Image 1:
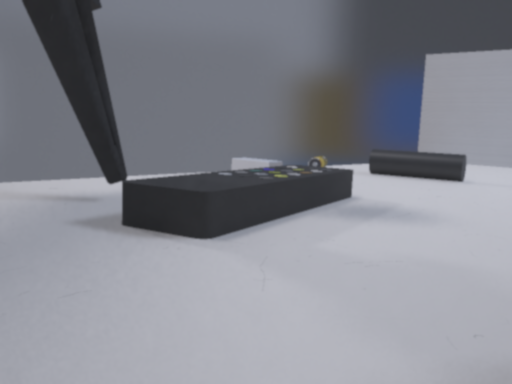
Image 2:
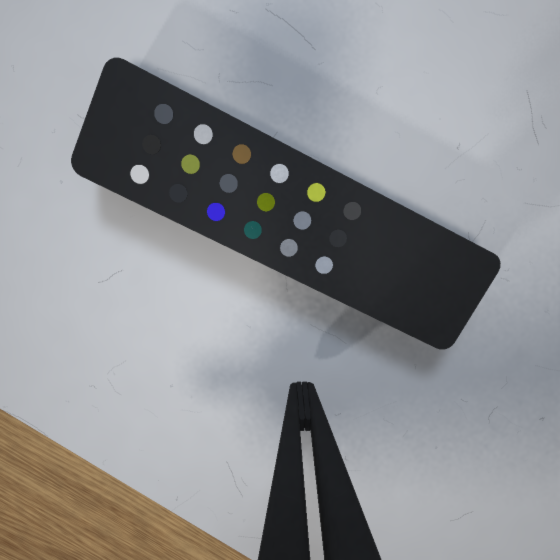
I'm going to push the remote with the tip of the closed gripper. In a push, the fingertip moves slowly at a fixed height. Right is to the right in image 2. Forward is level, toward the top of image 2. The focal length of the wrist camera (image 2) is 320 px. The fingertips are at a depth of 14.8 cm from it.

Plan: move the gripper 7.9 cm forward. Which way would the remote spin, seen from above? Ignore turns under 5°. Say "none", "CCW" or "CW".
CCW
